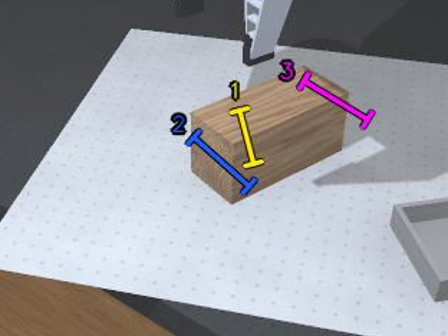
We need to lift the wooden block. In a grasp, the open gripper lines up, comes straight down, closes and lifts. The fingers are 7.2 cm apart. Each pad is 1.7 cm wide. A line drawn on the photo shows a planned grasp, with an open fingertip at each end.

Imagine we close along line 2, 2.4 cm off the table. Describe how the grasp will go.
It's held firmly, and lifts cleanly.
